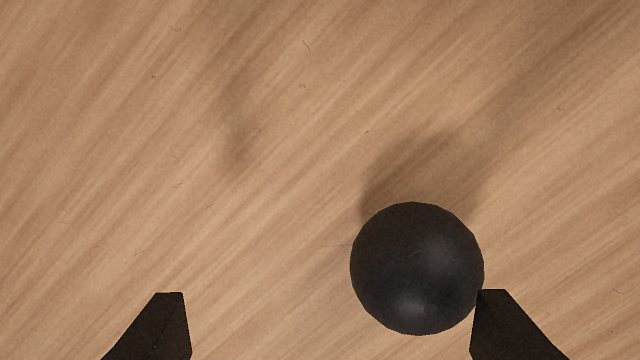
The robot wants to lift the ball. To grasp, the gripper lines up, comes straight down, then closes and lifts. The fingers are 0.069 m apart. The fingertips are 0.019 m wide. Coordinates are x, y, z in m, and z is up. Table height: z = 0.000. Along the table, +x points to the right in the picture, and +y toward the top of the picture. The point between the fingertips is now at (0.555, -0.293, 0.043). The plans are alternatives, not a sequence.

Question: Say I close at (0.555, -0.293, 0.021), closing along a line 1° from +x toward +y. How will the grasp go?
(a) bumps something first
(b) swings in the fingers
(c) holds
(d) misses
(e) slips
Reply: a

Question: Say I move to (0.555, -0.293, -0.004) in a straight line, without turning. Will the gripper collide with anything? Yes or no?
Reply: Yes

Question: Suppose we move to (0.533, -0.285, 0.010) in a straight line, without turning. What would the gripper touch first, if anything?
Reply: The ball

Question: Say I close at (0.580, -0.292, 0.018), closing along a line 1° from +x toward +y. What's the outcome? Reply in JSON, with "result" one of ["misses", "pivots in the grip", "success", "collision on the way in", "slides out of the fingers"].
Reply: {"result": "success"}

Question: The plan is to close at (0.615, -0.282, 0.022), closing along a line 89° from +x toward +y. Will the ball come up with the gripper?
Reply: No.

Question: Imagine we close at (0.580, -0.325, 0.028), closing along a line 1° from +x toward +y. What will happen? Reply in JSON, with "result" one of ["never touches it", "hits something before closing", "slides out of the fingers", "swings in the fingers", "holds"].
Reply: {"result": "never touches it"}

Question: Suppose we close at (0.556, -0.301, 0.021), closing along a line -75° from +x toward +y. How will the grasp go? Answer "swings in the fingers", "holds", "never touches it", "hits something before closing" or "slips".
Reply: slips

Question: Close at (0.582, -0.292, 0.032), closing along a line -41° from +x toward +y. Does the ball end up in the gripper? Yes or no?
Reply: No

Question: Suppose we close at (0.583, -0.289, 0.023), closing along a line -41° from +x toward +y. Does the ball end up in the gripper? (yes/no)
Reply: yes

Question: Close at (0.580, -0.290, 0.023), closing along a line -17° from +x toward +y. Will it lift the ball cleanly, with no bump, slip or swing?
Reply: Yes.
